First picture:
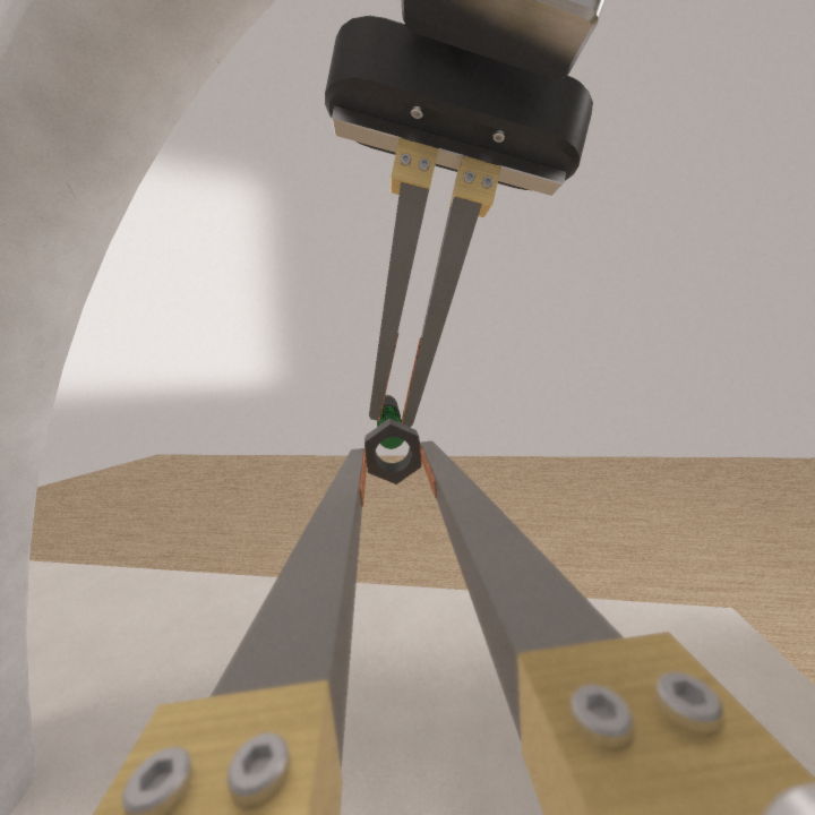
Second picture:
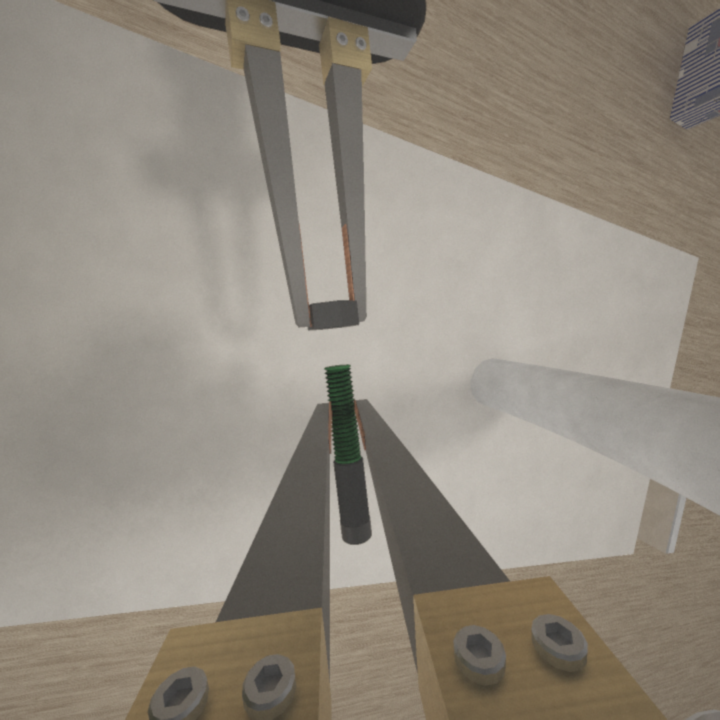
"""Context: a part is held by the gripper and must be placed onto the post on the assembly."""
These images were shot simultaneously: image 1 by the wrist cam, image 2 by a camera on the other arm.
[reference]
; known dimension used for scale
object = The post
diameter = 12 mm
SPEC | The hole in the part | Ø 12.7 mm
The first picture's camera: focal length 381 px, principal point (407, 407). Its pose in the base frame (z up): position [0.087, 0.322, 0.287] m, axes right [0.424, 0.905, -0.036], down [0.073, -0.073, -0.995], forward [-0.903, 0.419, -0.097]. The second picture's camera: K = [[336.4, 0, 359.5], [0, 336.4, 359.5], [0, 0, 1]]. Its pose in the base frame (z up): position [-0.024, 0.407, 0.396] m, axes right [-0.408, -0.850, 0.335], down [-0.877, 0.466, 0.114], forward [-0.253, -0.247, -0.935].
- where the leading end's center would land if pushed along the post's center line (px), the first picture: (390, 436)
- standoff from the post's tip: 16 mm
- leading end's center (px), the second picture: (333, 328)
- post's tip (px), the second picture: (337, 366)
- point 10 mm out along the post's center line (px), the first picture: (392, 442)
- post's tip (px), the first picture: (391, 436)
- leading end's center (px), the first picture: (392, 446)
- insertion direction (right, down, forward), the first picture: [-0.08, -0.18, 0.98]
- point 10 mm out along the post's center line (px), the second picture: (334, 342)
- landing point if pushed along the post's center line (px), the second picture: (337, 365)
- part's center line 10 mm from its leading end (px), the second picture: (330, 304)
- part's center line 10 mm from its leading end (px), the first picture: (393, 454)

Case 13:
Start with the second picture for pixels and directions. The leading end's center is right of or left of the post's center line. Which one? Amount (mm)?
0 mm

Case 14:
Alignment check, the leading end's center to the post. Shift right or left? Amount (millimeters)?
0 mm
